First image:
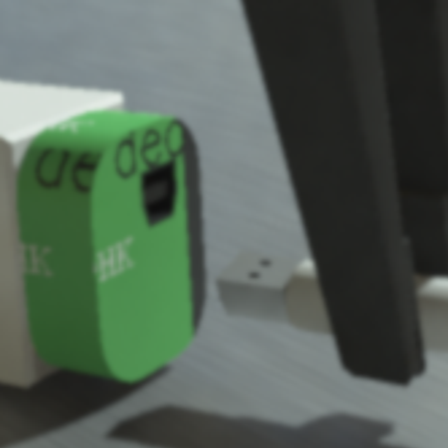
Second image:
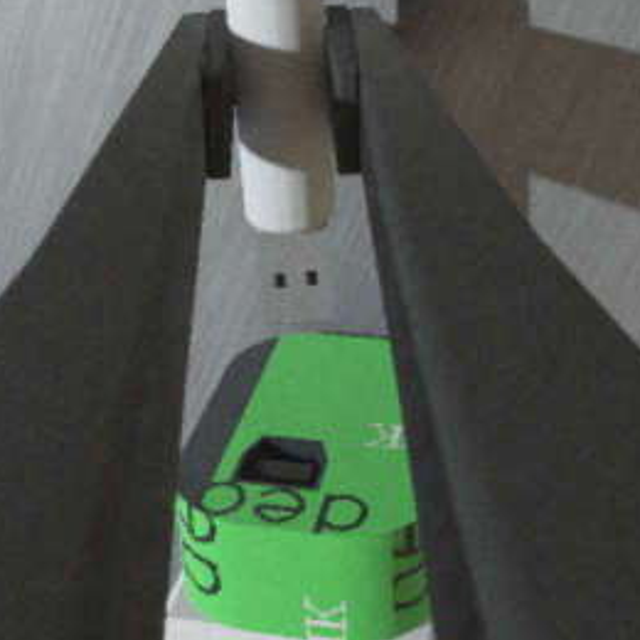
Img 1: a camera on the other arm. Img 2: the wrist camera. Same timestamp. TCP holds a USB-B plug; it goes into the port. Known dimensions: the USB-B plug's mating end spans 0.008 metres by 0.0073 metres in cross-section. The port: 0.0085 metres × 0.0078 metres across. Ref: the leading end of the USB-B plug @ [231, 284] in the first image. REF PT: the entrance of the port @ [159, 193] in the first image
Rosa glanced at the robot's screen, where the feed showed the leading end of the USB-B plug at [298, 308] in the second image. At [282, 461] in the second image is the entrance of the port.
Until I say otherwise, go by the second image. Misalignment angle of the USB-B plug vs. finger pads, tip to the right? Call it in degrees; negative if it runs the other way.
+2
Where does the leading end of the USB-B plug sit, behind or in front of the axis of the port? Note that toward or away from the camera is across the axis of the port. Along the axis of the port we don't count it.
Behind
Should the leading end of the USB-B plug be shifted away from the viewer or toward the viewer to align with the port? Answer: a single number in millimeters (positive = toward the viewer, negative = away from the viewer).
+13.1
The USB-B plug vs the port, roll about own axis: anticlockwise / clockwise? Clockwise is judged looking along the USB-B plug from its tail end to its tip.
Anticlockwise
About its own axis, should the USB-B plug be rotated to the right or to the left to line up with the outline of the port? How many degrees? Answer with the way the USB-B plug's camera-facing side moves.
Left, 14°
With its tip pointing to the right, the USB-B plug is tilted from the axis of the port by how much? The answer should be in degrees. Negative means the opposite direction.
+1
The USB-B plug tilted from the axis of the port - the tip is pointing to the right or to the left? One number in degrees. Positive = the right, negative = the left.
+1
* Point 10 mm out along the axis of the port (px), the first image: [215, 200]
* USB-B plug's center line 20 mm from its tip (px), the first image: [348, 302]
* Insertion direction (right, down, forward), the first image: [-0.85, -0.17, 0.51]
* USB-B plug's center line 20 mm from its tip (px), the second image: [286, 147]
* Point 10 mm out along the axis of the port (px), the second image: [278, 383]
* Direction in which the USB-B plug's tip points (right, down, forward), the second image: [0.07, 0.93, 0.37]
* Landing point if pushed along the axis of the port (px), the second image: [302, 394]
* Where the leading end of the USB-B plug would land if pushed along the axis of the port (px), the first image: [168, 274]
